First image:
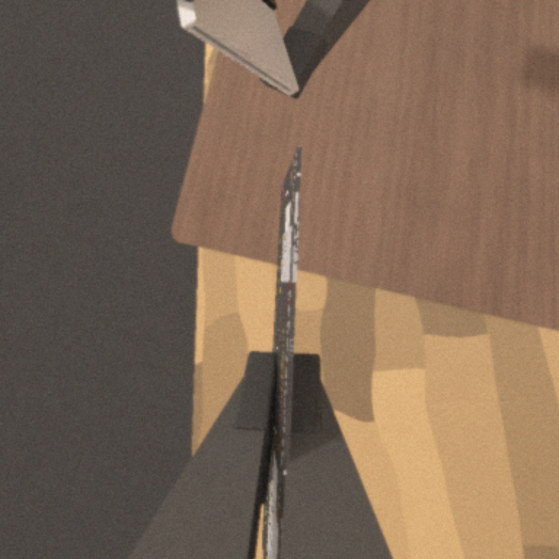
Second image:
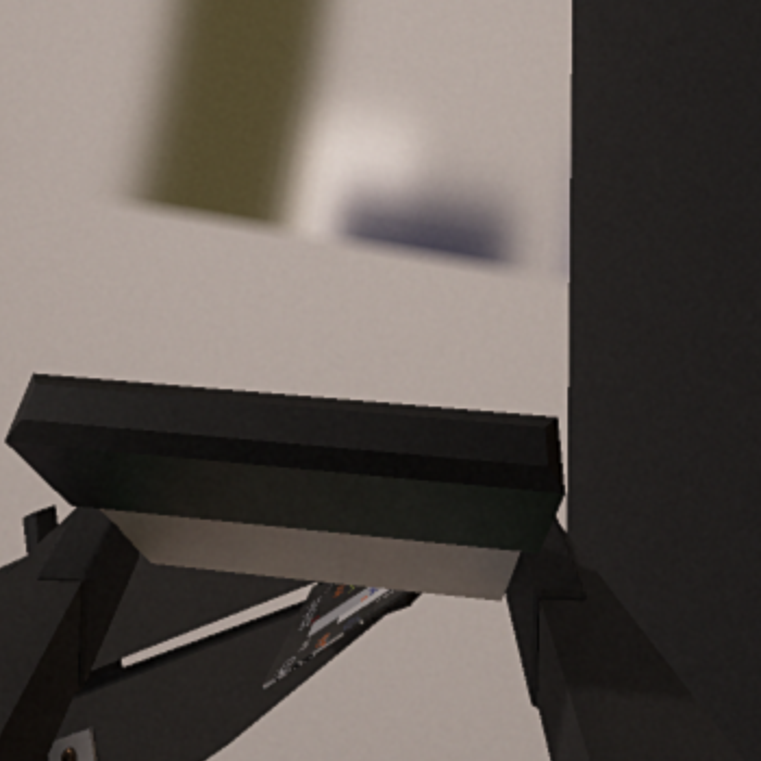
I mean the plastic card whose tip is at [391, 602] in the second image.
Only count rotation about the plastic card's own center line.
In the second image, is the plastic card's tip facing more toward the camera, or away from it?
toward
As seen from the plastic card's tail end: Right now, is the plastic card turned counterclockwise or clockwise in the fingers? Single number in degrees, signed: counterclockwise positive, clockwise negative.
-7
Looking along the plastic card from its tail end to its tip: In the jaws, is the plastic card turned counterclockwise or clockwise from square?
clockwise
